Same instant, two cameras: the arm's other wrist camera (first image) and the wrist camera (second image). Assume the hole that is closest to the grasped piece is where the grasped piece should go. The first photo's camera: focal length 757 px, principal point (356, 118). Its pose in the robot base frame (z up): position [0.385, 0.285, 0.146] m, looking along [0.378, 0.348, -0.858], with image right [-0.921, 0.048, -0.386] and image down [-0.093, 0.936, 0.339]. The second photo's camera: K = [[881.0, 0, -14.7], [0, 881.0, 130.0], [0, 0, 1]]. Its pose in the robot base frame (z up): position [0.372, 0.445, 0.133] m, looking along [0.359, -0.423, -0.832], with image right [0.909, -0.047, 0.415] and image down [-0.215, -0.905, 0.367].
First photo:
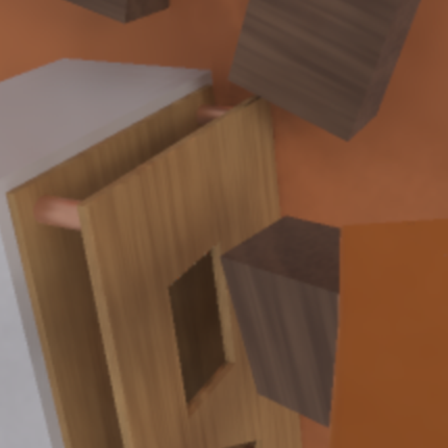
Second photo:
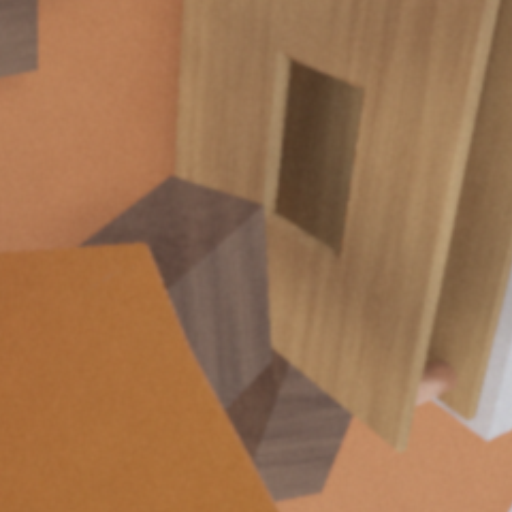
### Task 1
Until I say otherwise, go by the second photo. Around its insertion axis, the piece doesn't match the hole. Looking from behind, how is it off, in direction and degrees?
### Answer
Counter-clockwise by 2.5°
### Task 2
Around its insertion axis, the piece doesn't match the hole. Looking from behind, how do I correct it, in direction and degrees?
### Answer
Clockwise by 2.5°
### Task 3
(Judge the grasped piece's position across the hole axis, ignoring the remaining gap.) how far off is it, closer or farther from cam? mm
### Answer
farther, 4.8 mm
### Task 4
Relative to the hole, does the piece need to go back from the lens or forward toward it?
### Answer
Forward toward the lens, 4.8 mm.
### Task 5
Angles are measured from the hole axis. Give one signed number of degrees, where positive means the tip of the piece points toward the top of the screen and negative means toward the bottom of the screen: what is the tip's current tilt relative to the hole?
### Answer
17.2
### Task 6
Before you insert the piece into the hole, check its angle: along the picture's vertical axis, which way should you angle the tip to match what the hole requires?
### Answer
Down
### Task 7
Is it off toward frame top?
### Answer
No
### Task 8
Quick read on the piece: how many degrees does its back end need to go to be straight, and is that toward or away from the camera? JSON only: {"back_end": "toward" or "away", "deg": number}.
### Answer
{"back_end": "away", "deg": 10.0}
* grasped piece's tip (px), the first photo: (271, 303)
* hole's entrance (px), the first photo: (204, 328)
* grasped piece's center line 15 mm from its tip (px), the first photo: (328, 324)
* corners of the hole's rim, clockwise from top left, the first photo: (171, 288), (218, 246), (233, 362), (190, 412)
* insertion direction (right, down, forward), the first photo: [-0.92, -0.09, 0.38]
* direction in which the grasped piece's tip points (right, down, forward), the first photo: [-0.74, -0.07, 0.67]
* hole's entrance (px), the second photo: (308, 158)
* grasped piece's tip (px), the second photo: (221, 268)
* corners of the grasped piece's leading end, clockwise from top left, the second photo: (170, 175), (264, 204), (272, 360), (186, 320)
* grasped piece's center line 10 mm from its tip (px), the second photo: (183, 302)
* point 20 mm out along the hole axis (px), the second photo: (206, 188)
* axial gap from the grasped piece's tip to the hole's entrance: 19.1 mm
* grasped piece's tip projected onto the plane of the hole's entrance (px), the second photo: (316, 236)
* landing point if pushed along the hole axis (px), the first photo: (186, 285)
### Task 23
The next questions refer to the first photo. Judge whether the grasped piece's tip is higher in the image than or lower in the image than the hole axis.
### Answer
higher
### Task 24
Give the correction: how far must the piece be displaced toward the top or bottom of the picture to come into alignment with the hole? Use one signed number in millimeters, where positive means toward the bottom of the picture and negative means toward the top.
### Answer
+7.3 mm
